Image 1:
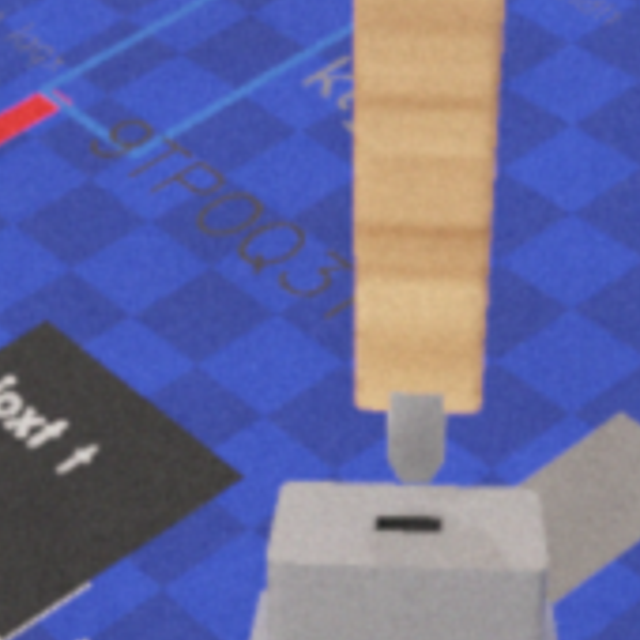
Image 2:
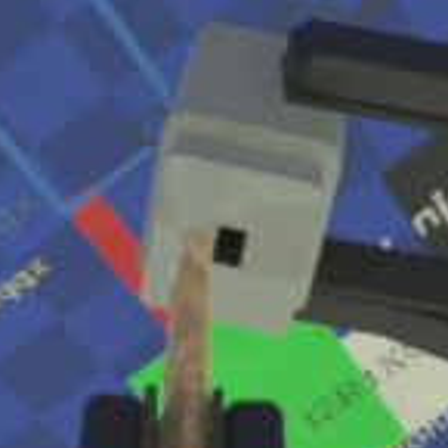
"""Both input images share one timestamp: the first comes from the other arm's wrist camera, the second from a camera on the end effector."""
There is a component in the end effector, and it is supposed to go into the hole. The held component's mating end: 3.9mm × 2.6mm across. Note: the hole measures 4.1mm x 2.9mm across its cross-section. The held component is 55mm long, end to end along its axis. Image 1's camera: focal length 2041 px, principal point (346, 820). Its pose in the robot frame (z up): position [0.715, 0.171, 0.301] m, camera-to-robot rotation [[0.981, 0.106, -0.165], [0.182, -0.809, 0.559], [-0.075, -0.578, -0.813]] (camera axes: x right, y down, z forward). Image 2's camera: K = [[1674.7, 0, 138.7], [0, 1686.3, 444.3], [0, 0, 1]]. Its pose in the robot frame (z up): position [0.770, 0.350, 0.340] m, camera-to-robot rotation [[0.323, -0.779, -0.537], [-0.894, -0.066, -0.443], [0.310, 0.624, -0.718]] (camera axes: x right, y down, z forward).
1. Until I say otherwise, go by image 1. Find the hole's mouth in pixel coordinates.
(408, 523)
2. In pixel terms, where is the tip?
(415, 479)
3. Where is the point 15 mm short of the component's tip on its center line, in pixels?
(421, 262)
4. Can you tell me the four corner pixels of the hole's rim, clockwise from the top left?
(378, 515), (439, 517), (439, 532), (376, 530)
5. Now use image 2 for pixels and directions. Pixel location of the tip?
(190, 242)
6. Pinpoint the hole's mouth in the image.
(229, 247)
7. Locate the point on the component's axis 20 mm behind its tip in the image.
(186, 336)
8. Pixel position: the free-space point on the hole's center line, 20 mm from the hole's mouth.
(208, 335)
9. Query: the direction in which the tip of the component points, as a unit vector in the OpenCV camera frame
[0.04, -0.55, 0.84]
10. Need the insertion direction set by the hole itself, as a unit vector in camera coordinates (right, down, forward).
[0.14, -0.52, 0.84]
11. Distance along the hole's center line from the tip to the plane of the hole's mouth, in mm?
1.8 mm
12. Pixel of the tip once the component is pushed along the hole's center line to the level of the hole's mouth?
(192, 235)
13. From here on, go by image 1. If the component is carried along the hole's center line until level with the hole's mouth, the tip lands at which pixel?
(414, 504)
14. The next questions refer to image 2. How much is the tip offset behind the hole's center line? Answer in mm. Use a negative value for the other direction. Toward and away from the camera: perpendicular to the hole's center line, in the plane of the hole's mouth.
-0.3
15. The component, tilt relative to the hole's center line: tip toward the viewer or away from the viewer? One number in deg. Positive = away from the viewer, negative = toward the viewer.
0
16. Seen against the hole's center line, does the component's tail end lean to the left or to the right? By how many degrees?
6° right
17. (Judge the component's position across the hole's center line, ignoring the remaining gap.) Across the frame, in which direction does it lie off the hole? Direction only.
left
